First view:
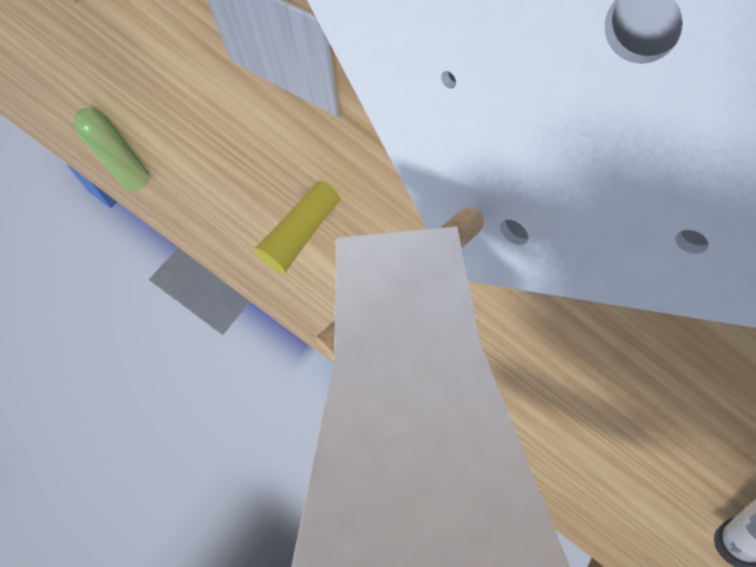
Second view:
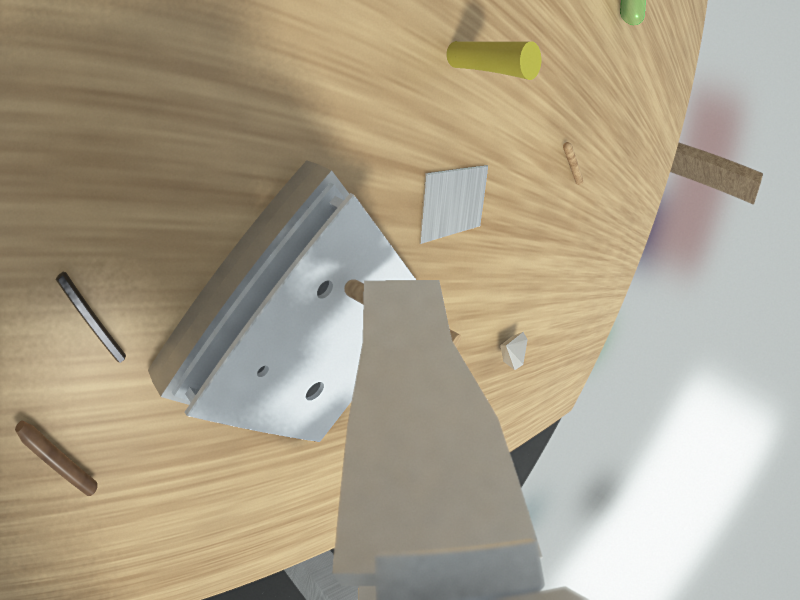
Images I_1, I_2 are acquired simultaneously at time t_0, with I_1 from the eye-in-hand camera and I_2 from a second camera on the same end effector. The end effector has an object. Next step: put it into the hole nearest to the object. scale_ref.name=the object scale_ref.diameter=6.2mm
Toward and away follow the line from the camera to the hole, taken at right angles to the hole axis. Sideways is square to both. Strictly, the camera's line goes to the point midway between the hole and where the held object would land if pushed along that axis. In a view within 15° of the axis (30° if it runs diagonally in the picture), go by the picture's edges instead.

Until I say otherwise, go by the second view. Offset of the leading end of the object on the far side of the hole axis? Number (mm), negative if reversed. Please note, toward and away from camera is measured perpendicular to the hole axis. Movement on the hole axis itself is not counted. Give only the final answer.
6.1

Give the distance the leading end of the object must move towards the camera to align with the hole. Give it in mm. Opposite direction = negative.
6.1

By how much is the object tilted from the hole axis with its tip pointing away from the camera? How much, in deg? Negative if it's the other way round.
-1

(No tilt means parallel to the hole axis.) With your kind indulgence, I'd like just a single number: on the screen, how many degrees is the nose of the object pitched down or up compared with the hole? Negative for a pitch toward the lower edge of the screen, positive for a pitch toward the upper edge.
-6°

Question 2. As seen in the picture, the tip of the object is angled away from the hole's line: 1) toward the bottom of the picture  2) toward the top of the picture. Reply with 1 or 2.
1

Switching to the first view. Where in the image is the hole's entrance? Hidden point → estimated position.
(514, 232)

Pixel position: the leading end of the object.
(478, 213)

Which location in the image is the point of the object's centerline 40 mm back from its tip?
(337, 339)

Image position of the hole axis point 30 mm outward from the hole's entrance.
(424, 331)

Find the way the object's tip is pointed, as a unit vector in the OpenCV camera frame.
[0.72, -0.63, 0.31]

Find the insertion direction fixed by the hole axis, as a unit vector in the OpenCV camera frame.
[0.66, -0.65, 0.39]

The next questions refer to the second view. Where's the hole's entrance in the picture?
(325, 289)

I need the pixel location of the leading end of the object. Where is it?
(346, 285)

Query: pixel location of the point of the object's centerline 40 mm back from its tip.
(447, 339)

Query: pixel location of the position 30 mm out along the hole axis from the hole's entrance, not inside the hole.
(391, 339)

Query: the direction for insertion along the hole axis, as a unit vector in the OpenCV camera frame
[-0.73, -0.48, 0.49]

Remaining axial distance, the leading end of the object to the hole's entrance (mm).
1.5 mm

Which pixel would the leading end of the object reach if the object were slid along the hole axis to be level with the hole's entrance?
(344, 282)

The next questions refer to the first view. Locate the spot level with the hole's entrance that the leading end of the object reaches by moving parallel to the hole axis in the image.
(482, 209)
